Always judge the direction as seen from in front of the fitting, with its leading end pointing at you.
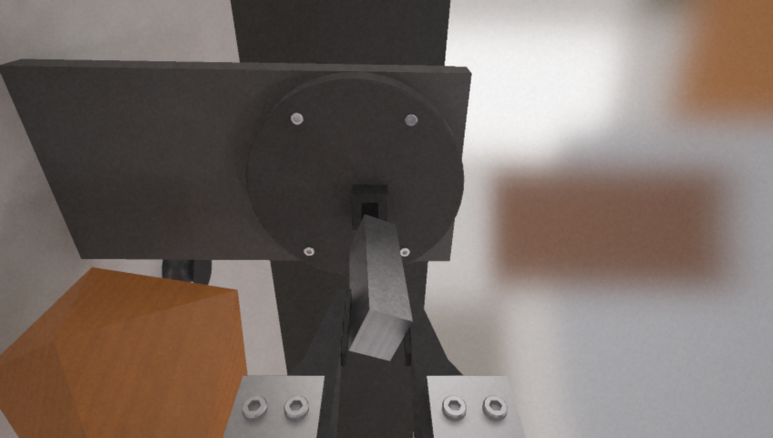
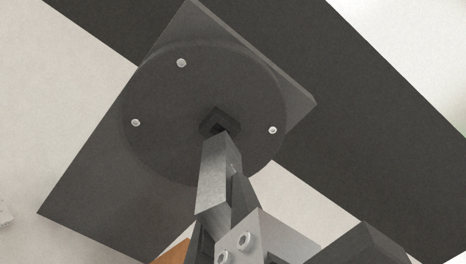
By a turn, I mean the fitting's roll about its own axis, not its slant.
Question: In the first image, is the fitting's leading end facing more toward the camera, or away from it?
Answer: Away

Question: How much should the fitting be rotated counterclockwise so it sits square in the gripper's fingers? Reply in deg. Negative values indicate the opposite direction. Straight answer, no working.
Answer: -22

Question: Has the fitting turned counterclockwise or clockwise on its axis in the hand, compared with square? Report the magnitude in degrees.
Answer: Counterclockwise, 22°
